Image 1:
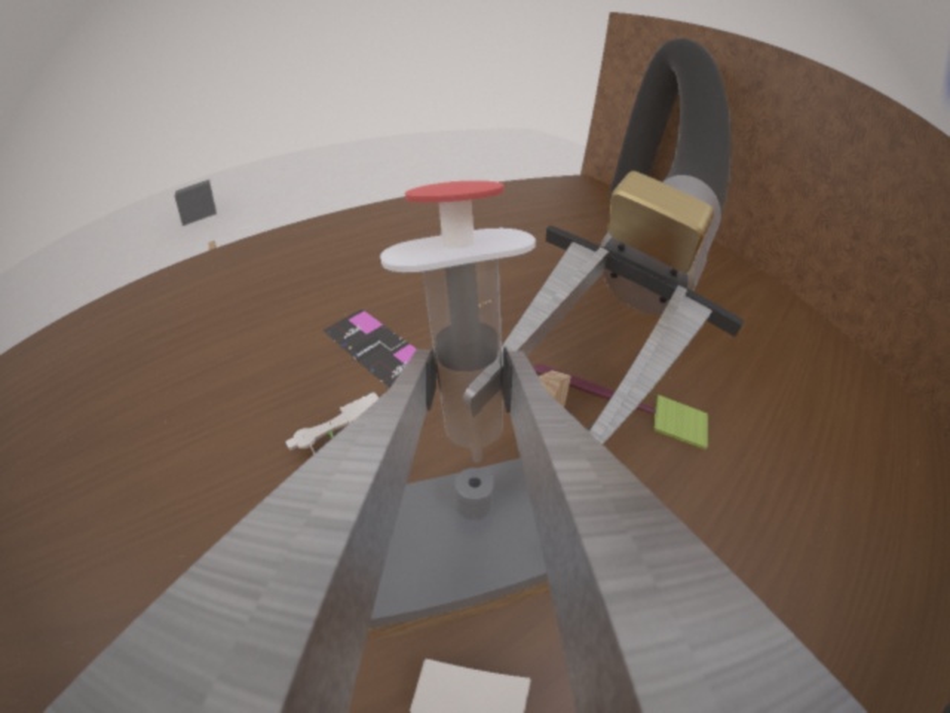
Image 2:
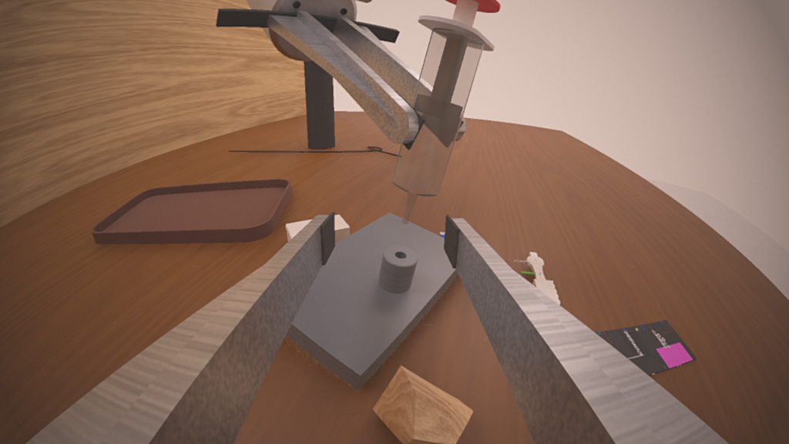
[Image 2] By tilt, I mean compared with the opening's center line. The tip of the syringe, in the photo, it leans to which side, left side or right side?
left
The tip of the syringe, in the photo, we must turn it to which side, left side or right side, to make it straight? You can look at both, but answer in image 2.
right
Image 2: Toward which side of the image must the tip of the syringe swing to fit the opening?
Right
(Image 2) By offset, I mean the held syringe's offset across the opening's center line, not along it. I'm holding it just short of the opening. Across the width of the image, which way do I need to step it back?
To the right.
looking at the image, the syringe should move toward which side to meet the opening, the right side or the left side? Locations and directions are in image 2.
the right side
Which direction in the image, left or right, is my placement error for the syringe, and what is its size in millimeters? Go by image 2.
Left, 1.5 mm
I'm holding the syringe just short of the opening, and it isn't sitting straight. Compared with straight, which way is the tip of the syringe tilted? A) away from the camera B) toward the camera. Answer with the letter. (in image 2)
B
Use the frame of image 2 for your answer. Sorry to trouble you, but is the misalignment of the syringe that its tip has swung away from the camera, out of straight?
No
